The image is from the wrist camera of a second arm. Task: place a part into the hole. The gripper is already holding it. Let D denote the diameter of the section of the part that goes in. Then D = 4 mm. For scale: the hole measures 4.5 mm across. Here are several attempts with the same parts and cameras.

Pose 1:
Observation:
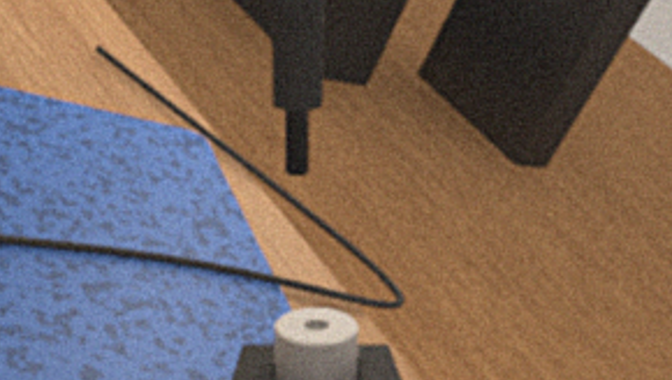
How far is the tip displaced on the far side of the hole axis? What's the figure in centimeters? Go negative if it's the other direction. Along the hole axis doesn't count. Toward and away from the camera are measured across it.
0.27
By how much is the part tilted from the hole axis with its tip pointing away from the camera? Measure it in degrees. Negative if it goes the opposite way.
0

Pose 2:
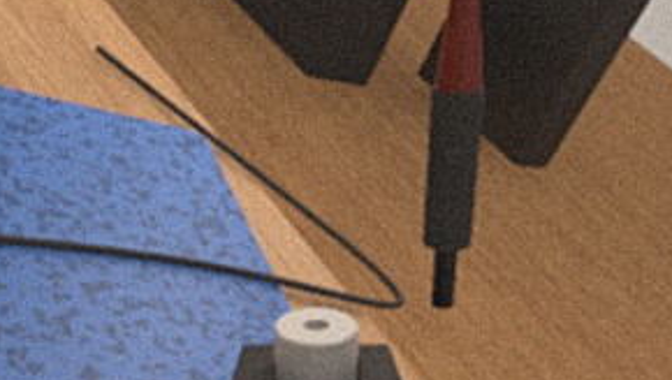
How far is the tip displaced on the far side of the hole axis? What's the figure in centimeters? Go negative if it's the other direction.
-0.23
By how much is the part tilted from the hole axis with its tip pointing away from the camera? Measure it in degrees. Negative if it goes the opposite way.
0

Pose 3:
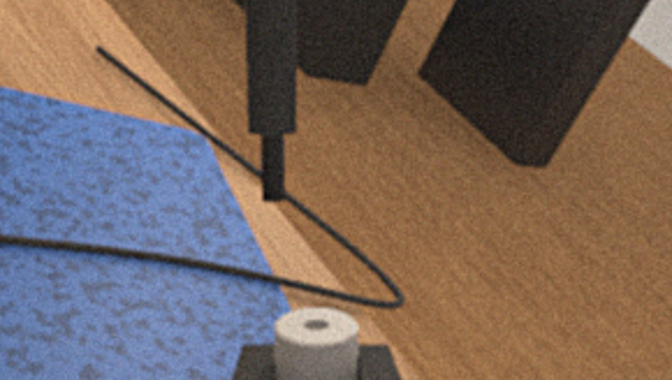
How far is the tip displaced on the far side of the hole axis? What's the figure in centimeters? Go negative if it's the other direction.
0.30
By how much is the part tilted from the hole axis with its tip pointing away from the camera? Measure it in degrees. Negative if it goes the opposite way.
-8

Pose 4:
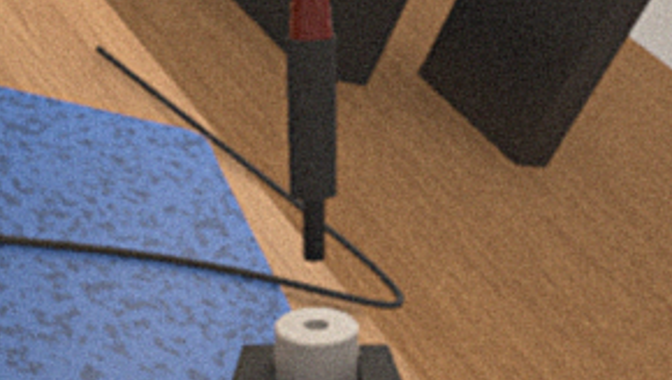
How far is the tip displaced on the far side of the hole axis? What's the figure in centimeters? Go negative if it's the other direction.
0.26
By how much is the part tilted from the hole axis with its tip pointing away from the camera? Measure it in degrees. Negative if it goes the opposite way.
-5

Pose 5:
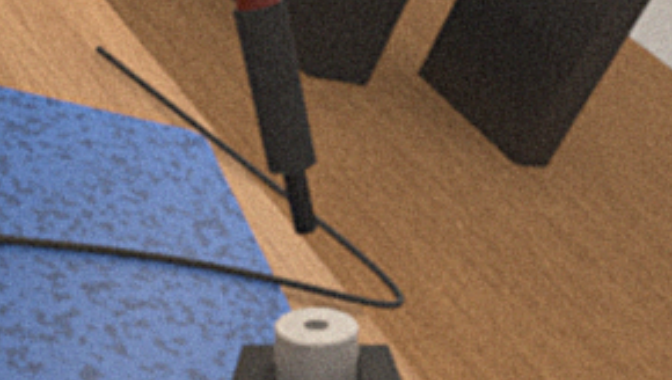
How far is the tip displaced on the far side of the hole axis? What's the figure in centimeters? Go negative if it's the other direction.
-0.12
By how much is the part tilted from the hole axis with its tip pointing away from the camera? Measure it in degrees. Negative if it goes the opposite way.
0

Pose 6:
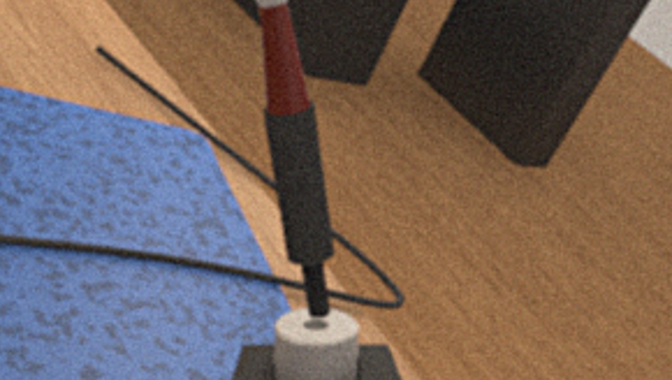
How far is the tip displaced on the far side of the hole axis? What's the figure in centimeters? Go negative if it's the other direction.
-0.19
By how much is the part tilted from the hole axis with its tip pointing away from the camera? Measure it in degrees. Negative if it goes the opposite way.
3

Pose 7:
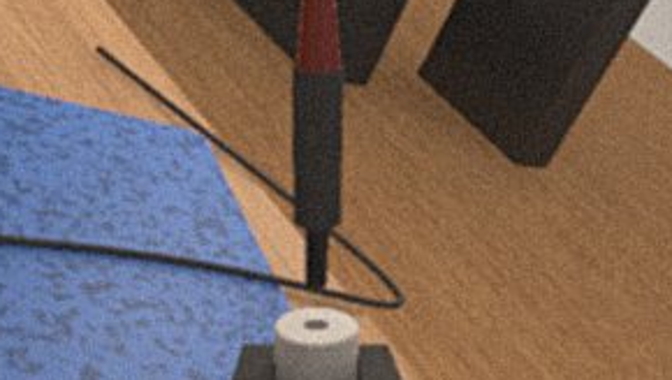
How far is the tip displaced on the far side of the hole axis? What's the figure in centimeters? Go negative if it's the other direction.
0.00
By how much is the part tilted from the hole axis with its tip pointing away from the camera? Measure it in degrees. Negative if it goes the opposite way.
0

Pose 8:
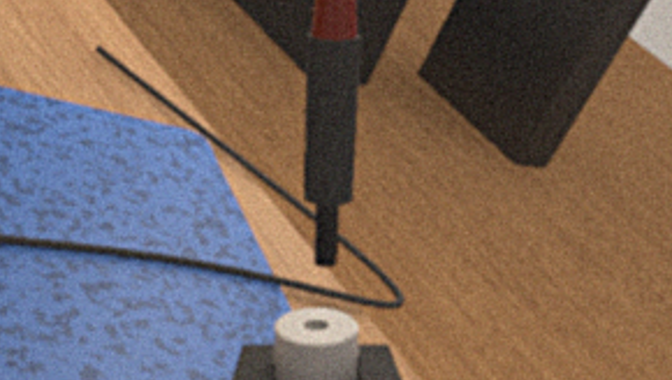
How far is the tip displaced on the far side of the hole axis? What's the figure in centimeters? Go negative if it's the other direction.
-0.40
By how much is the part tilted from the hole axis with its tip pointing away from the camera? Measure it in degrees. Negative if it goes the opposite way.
-1
